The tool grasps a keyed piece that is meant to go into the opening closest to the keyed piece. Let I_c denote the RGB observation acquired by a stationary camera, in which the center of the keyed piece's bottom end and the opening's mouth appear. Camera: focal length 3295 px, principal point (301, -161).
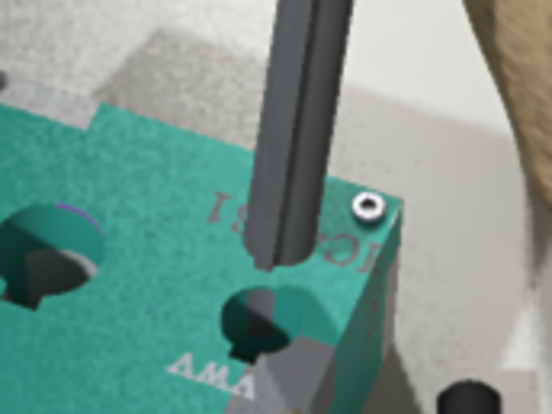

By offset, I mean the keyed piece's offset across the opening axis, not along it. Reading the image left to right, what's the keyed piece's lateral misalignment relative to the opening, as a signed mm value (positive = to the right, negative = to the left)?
+3.1 mm
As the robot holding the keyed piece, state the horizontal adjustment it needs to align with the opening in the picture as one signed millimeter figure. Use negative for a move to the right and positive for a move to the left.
+3.1 mm
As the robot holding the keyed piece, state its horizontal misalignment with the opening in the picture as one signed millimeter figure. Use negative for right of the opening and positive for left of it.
-3.1 mm
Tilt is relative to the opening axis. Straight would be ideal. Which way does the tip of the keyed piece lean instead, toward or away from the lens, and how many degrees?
Toward the lens, 15°
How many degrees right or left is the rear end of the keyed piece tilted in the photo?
6° right.
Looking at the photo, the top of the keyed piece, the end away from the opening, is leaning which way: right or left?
right
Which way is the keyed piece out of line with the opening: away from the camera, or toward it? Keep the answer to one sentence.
It is out of line away from the camera.
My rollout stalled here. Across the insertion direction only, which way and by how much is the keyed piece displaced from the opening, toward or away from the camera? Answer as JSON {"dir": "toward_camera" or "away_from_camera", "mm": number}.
{"dir": "away_from_camera", "mm": 10.1}
